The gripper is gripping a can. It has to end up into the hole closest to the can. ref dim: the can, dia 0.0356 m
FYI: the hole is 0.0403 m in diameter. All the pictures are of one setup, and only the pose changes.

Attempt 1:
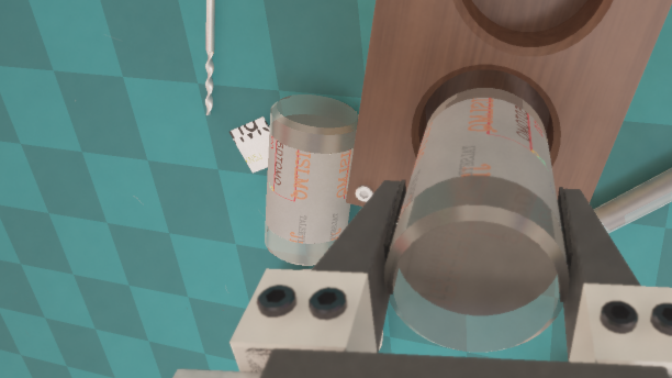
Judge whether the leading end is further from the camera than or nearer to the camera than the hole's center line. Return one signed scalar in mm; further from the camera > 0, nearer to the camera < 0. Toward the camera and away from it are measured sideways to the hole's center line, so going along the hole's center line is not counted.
0.0
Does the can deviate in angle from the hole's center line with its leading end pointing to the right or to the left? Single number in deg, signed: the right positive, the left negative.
0
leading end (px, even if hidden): (485, 145)
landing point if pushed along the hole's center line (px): (485, 138)

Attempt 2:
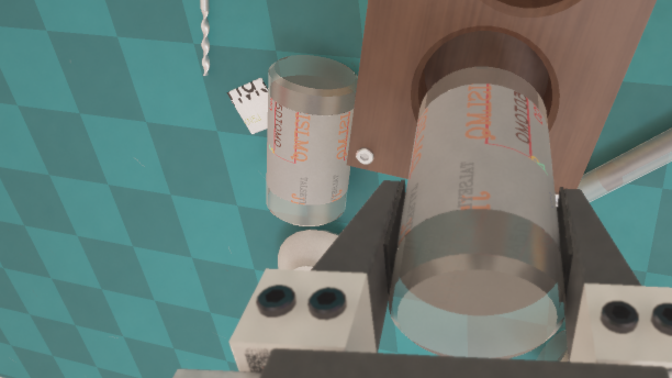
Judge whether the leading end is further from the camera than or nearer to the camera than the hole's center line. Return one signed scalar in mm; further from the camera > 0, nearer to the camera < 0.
0.0
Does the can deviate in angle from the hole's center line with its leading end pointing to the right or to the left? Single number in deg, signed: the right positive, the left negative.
-1
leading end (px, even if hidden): (483, 119)
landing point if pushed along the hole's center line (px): (484, 101)

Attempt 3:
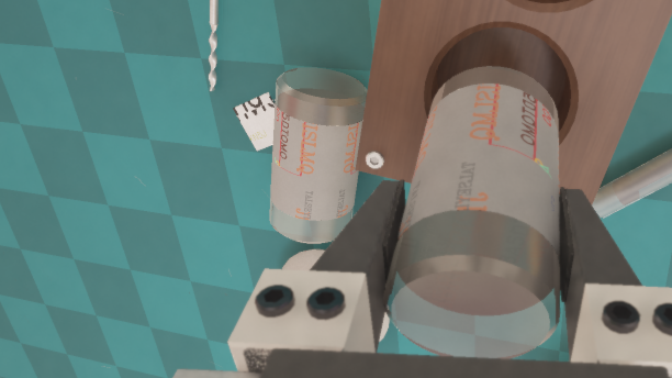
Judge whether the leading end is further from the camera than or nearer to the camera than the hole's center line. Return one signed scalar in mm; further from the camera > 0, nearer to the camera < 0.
2.8
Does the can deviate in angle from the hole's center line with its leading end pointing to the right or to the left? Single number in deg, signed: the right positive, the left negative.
3
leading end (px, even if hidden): (494, 118)
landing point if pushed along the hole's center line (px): (494, 110)

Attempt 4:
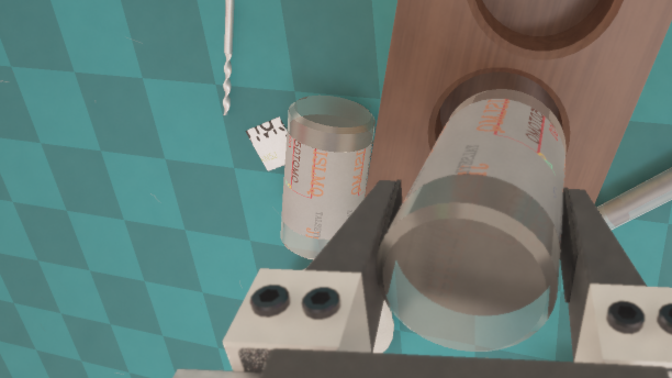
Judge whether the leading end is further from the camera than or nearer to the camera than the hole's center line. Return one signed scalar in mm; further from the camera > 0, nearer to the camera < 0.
-2.9
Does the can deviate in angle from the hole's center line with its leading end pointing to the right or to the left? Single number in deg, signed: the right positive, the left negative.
7
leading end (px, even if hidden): (504, 146)
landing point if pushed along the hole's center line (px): (504, 128)

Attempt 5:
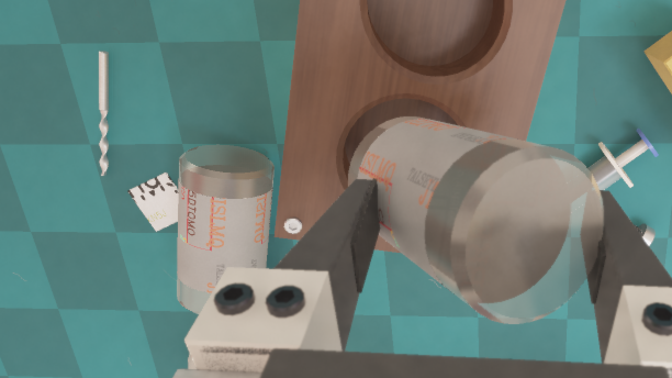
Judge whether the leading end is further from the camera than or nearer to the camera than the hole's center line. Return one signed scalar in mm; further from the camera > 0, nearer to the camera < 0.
-2.5
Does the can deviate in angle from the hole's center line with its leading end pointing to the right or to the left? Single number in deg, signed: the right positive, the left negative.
-20
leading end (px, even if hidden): (406, 178)
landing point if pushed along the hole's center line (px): (402, 155)

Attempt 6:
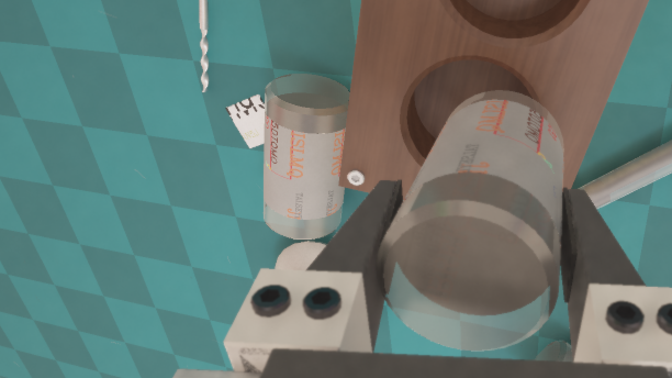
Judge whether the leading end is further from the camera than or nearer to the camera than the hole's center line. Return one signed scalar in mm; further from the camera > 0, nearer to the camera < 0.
0.1
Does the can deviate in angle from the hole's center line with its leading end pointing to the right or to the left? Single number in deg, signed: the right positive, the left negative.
6
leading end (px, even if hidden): (502, 148)
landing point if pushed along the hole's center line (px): (502, 128)

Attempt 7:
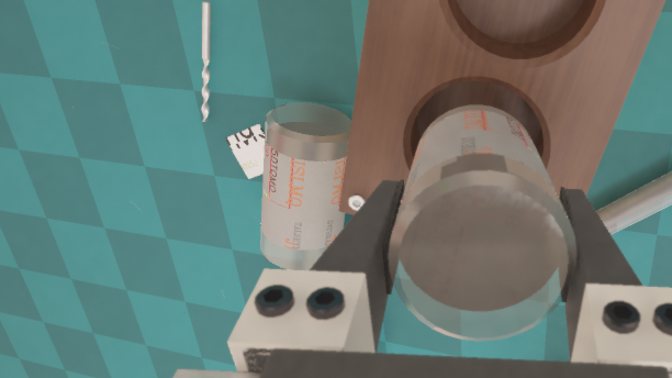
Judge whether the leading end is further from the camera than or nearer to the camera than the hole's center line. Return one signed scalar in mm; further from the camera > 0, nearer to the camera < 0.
2.5
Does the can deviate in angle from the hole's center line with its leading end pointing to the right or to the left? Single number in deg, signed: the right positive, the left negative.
-3
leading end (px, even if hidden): (476, 164)
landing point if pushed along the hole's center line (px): (476, 156)

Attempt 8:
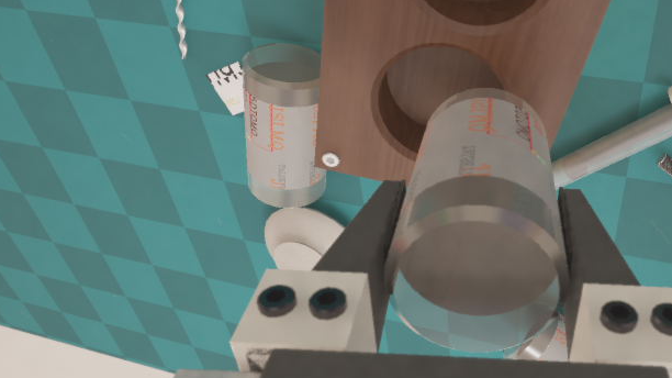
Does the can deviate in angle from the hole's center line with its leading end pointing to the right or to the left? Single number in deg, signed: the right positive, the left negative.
1
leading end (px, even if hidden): (485, 145)
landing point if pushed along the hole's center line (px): (487, 114)
